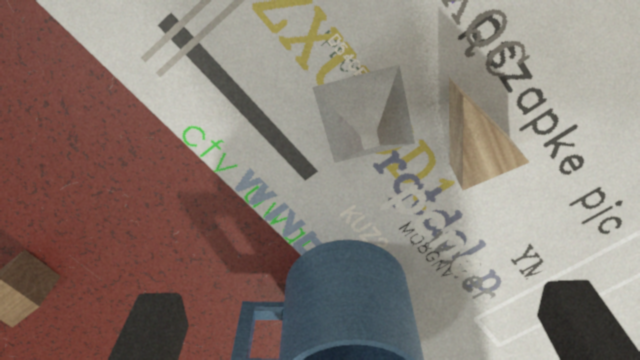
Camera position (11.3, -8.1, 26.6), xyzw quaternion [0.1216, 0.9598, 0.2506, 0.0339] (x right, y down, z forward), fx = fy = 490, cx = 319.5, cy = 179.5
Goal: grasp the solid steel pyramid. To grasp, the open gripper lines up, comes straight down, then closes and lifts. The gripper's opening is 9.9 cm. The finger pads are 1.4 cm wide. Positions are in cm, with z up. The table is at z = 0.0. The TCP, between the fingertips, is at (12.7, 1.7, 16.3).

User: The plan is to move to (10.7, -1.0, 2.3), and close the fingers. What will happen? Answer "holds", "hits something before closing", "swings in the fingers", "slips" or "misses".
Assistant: misses

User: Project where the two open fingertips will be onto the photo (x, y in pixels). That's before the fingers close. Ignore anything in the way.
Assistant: (271, 62) and (470, 54)

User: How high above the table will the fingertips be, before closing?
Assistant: 2.3 cm

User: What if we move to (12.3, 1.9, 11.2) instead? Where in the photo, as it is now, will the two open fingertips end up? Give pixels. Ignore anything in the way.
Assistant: (229, 215) and (496, 205)

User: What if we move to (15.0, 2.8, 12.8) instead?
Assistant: (160, 274) and (435, 265)
